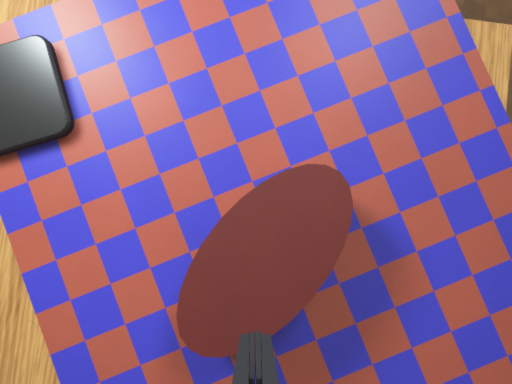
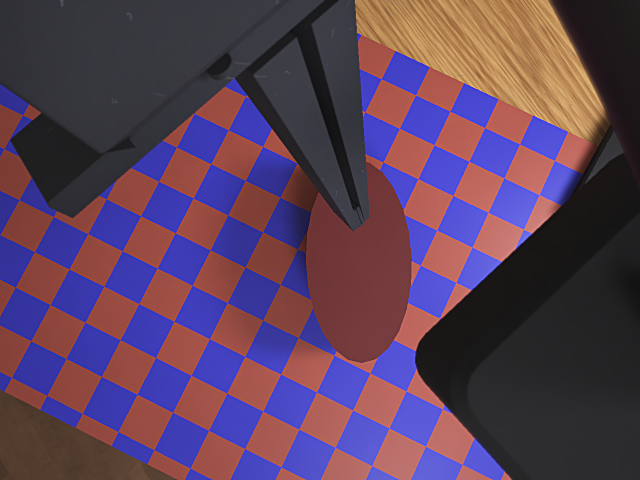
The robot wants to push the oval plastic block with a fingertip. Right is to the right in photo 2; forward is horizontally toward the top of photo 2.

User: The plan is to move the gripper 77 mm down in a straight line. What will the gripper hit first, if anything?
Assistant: The oval plastic block
